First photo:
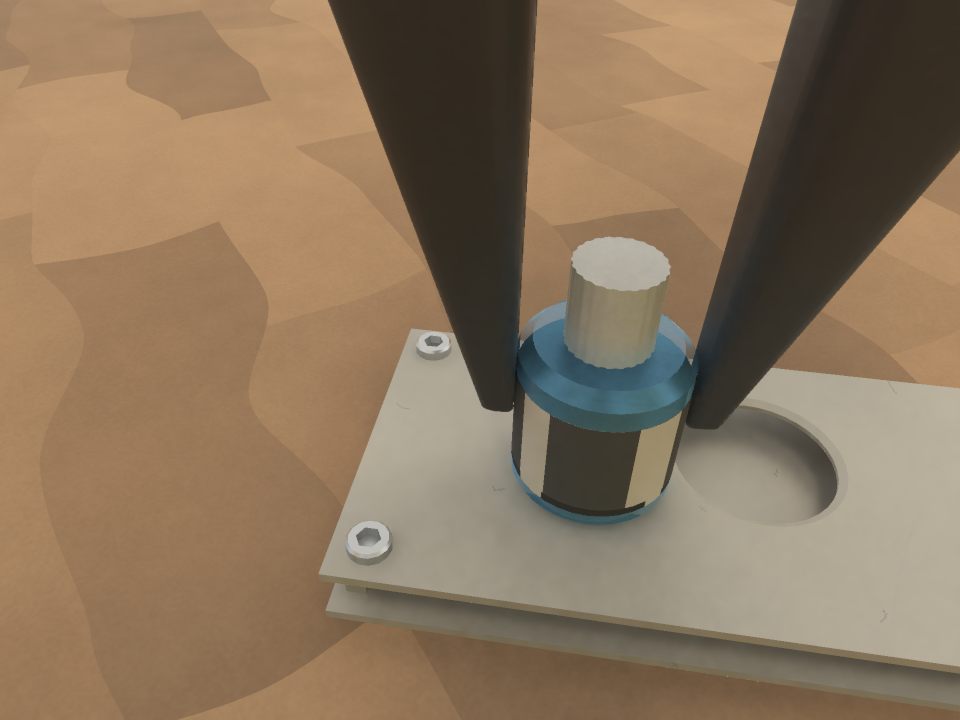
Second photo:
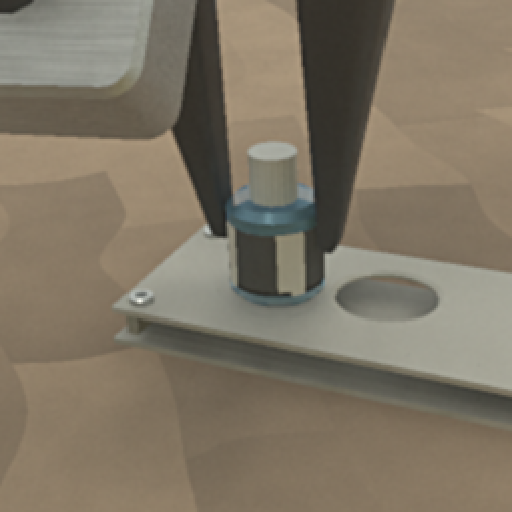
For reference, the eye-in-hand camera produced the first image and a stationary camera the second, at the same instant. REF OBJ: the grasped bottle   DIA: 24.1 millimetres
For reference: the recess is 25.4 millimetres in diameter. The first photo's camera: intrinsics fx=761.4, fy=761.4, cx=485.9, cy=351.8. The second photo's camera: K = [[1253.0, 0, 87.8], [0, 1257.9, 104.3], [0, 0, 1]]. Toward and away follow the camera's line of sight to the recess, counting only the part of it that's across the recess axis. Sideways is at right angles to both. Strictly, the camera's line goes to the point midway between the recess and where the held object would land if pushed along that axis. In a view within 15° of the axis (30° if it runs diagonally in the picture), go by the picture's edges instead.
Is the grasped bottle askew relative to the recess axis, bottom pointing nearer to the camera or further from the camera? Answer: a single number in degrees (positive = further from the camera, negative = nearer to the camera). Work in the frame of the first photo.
1.3

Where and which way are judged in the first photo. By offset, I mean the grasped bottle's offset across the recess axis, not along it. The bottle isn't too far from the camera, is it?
No, it isn't.

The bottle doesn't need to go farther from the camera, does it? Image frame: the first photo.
Yes, it does.
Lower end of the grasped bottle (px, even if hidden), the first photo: (588, 468)
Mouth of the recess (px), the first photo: (755, 456)
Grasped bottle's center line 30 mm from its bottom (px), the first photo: (613, 312)
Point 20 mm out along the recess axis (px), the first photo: (789, 357)
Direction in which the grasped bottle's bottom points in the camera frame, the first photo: [-0.02, 0.77, 0.64]
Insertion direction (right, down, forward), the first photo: [-0.02, 0.78, 0.63]
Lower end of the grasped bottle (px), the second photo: (277, 288)
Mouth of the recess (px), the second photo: (386, 295)
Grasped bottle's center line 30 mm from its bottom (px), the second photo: (273, 179)
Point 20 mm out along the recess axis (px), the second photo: (386, 221)
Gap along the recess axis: 0 mm
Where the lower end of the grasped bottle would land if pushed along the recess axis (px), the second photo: (278, 289)
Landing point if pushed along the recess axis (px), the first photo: (588, 470)

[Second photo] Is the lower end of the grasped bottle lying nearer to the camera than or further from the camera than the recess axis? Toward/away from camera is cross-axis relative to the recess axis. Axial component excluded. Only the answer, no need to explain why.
Further

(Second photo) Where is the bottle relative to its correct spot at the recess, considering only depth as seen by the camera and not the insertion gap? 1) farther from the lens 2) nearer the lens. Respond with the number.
1
